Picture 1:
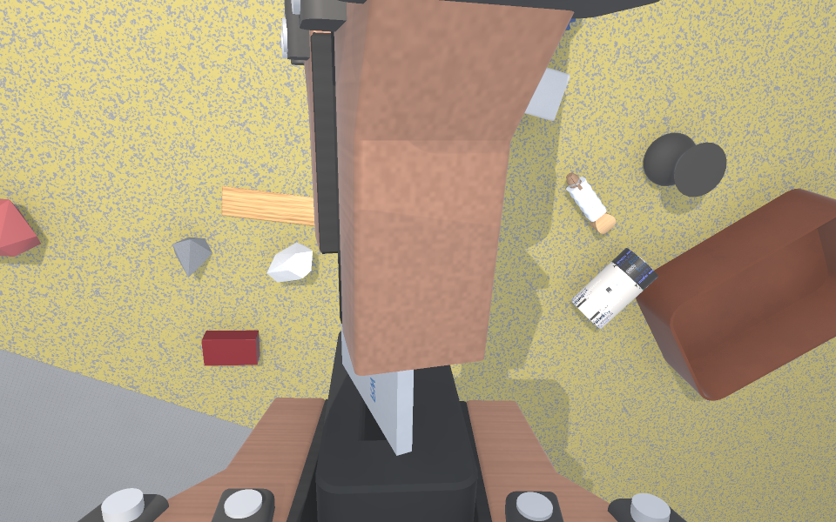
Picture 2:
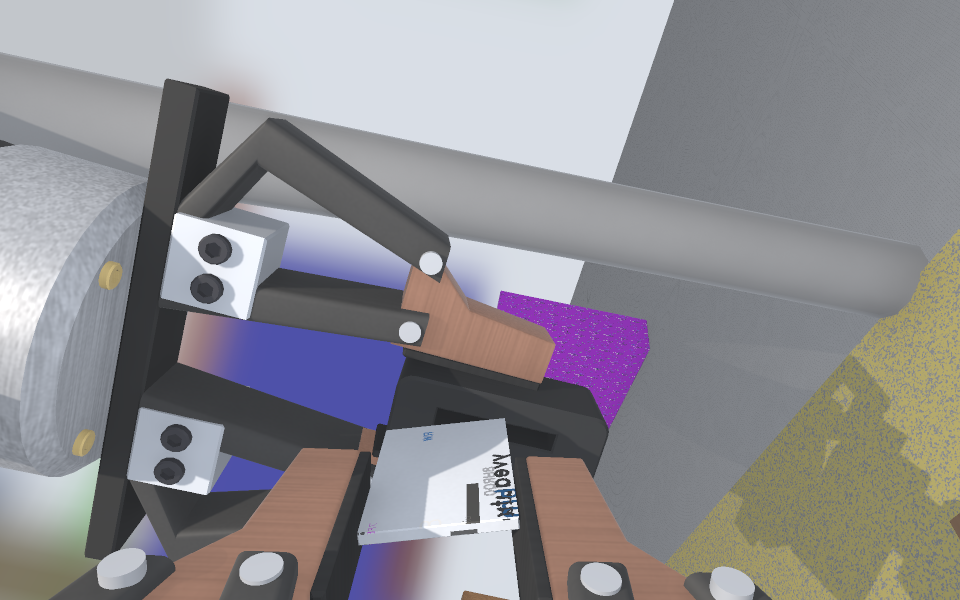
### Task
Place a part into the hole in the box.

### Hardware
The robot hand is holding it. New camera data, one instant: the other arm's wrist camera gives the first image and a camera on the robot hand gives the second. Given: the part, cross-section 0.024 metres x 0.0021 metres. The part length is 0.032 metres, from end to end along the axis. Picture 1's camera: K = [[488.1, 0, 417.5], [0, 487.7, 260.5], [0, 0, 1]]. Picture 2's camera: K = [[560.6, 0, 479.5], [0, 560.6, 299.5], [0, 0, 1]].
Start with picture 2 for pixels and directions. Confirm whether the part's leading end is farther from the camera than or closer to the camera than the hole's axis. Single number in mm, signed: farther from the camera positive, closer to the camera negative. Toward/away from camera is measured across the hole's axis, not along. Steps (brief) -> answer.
Picture 2: leading end at (446, 428), hole at (495, 430)
Picture 1: leading end at (372, 402), hole at (375, 387)
Let g be the gap along the axis, d the offset away from picture 2's camera, and s the offset to the right in picture 2
s ≈ -10.1 mm
In picture 2 it looks -1.1 mm out along the axis: 0.47 g + 0.88 d + 0.08 s = -1.1
In picture 1 it looks -2.1 mm out along the axis: 0.83 g + 0.13 d + 0.54 s = -2.1
Solving: g = 4.5 mm, d = -2.7 mm
Final answer: -2.7

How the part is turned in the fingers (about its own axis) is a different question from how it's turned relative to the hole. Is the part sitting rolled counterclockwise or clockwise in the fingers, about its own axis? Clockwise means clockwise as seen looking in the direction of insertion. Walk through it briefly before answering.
Across its leading end, its midline runs from (387, 434) to (505, 422)
Square in the fingers, that would run from (386, 426) to (505, 430)
So it's rolled about 9° counterclockwise
Final answer: Counterclockwise

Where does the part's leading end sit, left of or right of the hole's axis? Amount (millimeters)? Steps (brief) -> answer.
Leading end at (446, 428), hole at (495, 430)
Gap along the axis ≈ 4.5 mm
Pushed straight in, it lands at (447, 418)
Its miss has a component of 48.0 px left
Scale that way ≈ 4.74 px/mm
Offset = 48.0 / 4.74 = 10.1 mm
Final answer: 10.1 mm left

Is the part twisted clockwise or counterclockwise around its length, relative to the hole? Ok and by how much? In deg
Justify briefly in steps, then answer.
Across its leading end, its midline runs from (387, 434) to (505, 422)
Matched to the hole, that would run from (387, 415) to (503, 441)
So it's rolled about 20° counterclockwise
Final answer: 20 deg counterclockwise
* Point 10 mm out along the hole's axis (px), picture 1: (375, 335)
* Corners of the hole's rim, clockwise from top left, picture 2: (437, 408), (556, 436), (551, 452), (433, 425)
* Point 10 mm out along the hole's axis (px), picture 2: (496, 455)
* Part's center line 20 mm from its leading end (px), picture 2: (442, 485)
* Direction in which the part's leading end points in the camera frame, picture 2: [-0.02, -0.25, 0.97]
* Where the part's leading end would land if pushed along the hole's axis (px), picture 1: (372, 427)
